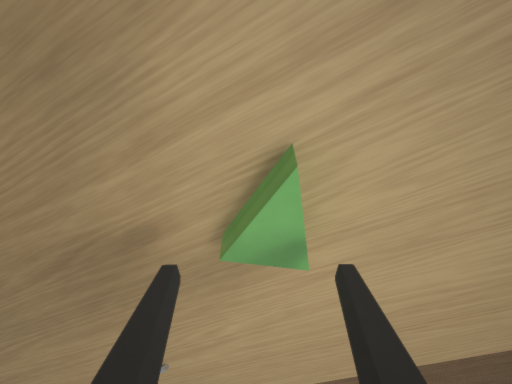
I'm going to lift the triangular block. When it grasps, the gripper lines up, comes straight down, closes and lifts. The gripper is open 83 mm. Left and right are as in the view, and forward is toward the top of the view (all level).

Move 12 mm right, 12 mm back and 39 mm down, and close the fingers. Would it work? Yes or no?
Yes

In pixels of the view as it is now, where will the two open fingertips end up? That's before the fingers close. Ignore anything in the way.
(212, 233) and (336, 232)
